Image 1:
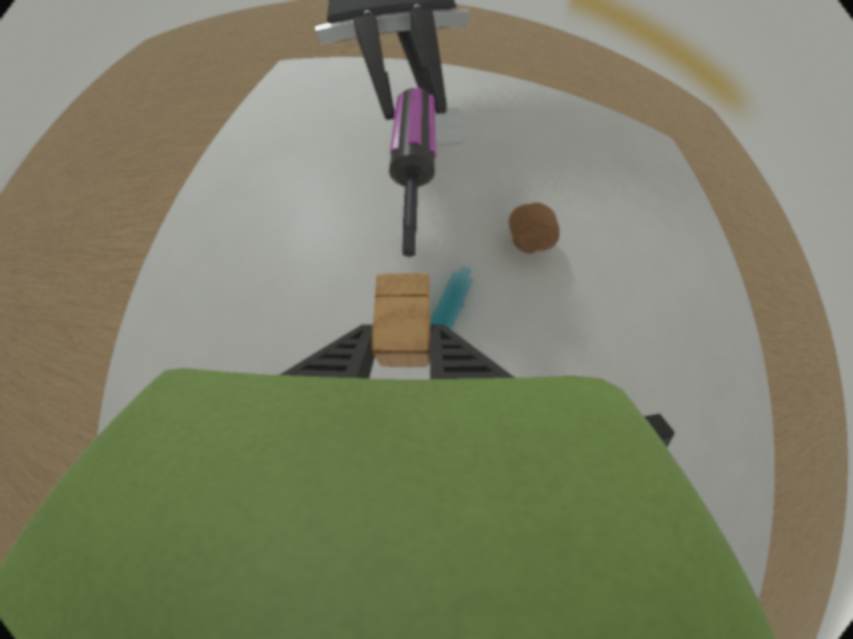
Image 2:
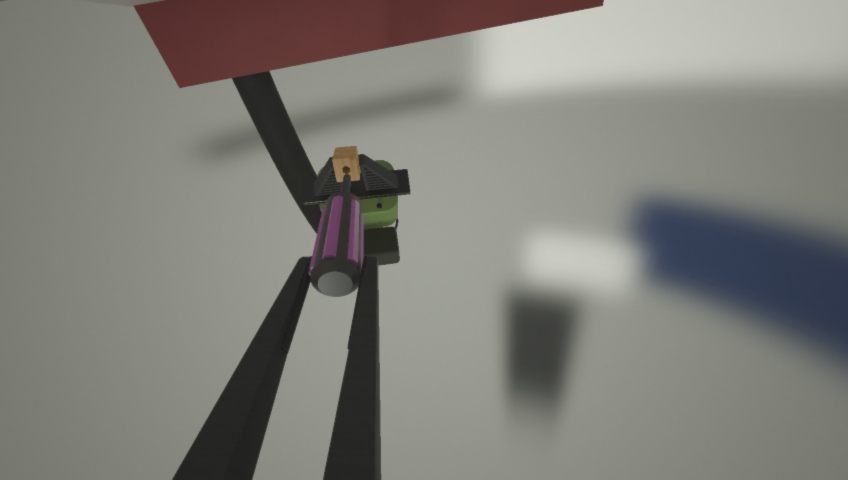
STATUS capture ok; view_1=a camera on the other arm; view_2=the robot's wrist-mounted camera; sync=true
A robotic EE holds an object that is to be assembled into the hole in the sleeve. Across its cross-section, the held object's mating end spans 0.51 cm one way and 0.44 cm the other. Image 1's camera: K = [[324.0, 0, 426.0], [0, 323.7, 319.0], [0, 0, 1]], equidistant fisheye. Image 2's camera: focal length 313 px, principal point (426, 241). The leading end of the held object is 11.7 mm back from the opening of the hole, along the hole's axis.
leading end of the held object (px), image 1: (408, 254)
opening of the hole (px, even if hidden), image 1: (404, 285)
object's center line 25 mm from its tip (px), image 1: (410, 198)
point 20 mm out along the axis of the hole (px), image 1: (406, 234)
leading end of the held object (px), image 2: (347, 177)
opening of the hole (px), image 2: (346, 170)
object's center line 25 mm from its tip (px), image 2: (345, 194)
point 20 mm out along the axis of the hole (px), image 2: (344, 182)
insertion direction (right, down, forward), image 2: [-0.16, -0.56, 0.81]
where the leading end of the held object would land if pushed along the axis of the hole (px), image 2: (348, 170)
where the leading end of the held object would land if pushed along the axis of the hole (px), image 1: (407, 285)
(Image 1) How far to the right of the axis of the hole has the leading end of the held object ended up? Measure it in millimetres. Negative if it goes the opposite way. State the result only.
1.1
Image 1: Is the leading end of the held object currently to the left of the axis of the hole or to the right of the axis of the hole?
right
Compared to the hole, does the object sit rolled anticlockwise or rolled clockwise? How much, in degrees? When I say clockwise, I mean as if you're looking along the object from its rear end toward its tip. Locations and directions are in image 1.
Unclear from this view: somewhere between 16 degrees clockwise and 16 degrees anticlockwise. I'd look again from closer, or from another side.
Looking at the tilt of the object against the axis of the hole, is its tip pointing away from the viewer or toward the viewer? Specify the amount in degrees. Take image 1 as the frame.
0 degrees
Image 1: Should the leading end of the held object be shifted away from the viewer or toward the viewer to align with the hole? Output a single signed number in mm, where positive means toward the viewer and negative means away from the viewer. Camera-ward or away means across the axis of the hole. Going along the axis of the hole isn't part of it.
-0.3
